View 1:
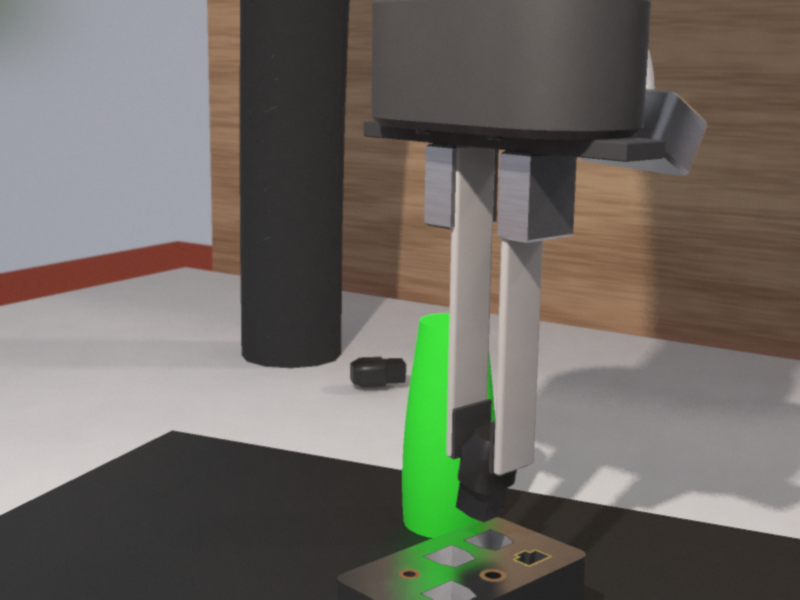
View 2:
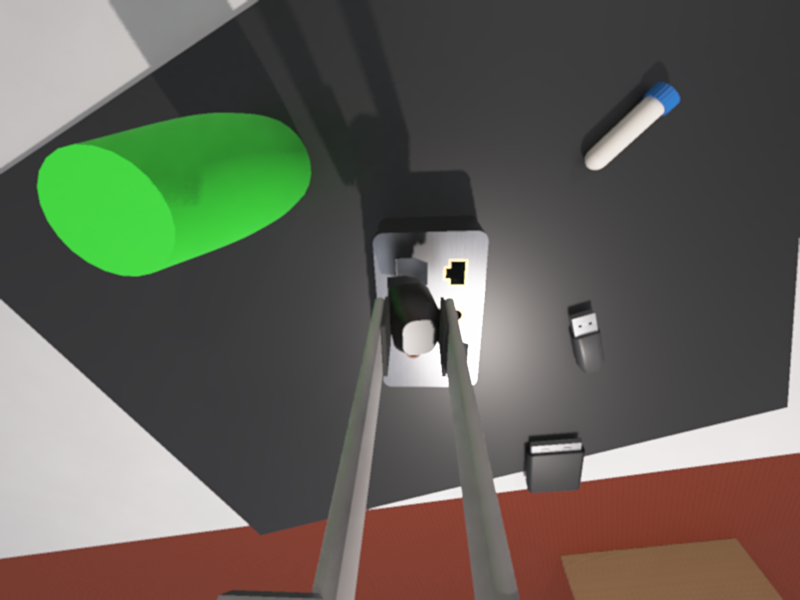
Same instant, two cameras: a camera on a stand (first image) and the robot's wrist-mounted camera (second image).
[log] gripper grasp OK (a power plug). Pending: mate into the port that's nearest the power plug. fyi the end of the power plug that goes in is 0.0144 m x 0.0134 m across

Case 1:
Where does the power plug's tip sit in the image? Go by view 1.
(480, 510)
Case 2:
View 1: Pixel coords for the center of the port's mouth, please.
(490, 540)
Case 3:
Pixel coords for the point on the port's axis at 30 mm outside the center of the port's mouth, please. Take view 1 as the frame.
(493, 466)
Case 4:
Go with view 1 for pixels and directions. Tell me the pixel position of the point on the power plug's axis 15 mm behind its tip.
(486, 476)
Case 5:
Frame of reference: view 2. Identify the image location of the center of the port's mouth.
(411, 274)
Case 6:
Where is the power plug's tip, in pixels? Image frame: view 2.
(403, 290)
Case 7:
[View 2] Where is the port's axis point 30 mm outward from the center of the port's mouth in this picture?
(410, 306)
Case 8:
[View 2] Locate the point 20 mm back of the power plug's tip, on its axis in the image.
(412, 315)
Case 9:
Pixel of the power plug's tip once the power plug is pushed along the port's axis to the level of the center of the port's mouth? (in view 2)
(403, 279)
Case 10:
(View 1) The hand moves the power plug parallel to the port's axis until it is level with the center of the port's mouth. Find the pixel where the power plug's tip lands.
(479, 539)
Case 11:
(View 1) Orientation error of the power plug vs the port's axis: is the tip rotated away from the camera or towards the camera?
Away
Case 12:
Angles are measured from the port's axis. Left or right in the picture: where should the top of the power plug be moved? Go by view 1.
Left
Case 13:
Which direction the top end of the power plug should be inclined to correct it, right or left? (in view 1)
It should be inclined to the left.
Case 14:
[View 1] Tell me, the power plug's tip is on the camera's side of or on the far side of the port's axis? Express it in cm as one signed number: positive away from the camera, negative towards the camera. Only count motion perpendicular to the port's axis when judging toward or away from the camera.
0.1
